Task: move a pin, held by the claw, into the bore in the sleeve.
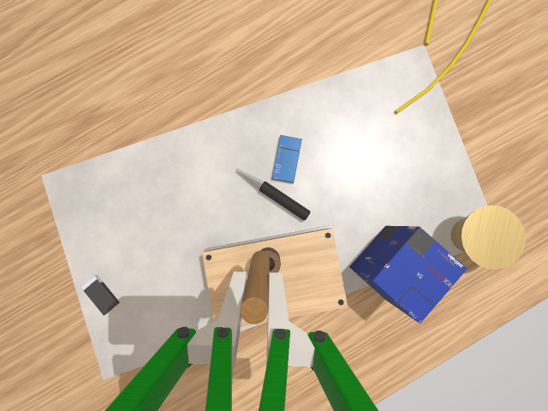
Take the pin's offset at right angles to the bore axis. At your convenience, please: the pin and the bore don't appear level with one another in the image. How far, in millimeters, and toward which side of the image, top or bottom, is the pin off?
Toward the top, 8.8 mm

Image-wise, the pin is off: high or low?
High

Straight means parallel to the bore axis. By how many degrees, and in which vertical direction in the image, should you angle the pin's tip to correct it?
10° down

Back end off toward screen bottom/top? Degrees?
Toward screen bottom, 10°

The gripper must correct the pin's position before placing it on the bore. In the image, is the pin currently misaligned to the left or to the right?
To the left

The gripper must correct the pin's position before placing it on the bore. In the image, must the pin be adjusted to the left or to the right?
To the right

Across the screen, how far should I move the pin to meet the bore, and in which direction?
3.5 mm to the right
